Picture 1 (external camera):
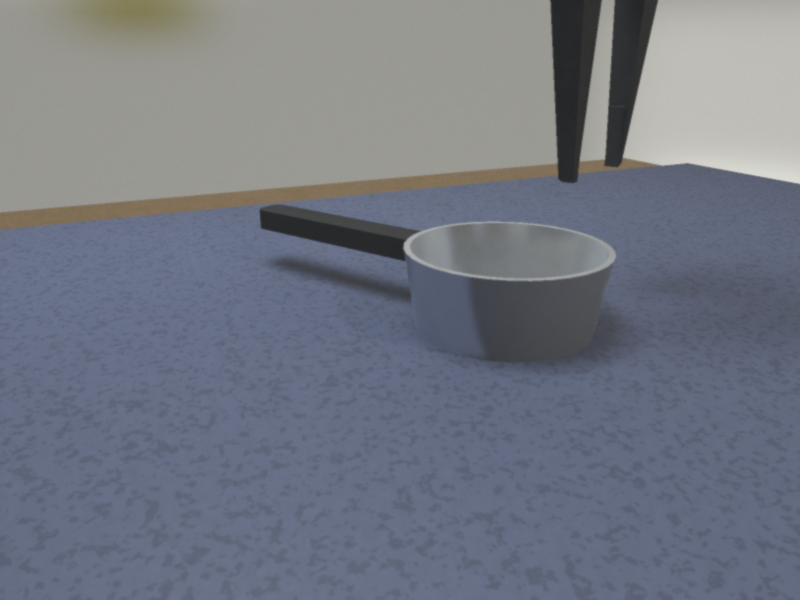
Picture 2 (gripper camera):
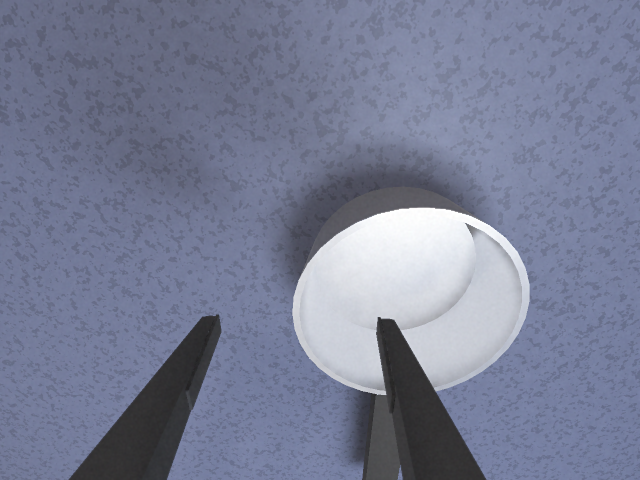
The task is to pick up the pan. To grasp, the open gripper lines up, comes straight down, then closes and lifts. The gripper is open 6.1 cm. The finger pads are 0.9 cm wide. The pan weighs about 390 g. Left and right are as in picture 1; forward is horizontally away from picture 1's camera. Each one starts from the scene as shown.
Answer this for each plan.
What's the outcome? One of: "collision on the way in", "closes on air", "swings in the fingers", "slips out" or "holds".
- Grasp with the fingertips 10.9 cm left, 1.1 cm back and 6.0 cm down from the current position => collision on the way in
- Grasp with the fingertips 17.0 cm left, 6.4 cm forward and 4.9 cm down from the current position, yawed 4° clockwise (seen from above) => swings in the fingers
